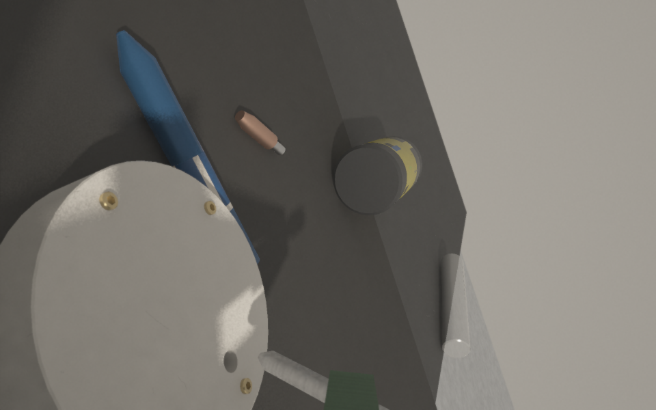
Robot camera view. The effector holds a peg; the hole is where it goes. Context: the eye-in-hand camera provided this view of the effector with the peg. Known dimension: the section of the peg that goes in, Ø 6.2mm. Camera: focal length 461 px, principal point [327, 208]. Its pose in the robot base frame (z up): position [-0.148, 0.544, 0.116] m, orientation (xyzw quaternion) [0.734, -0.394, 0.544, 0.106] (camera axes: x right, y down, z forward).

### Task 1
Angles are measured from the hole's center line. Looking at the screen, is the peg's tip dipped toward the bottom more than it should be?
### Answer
No
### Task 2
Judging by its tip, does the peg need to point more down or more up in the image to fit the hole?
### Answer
down
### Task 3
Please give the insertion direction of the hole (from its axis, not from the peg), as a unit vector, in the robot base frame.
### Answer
[0.00, 0.00, -1.00]
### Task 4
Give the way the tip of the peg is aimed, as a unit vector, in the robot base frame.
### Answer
[0.45, 0.22, -0.87]
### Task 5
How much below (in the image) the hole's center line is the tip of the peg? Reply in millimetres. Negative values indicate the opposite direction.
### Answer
-0.1
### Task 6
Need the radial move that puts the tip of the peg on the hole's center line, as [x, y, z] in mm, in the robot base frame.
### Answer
[0.0, -0.1, 0.0]
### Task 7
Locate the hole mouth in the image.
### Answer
[230, 361]
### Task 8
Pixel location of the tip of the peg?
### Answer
[260, 355]
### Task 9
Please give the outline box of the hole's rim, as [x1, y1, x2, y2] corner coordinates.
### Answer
[223, 350, 237, 372]
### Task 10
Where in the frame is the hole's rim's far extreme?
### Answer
[237, 360]
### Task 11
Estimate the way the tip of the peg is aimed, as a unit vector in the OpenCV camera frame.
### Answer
[-0.82, -0.22, 0.53]
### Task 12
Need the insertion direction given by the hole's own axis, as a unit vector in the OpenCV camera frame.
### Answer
[-0.88, 0.27, 0.39]
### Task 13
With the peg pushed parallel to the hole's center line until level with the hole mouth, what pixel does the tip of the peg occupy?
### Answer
[230, 361]
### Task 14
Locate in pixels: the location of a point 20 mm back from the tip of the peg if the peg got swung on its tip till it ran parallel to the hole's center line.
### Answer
[316, 345]
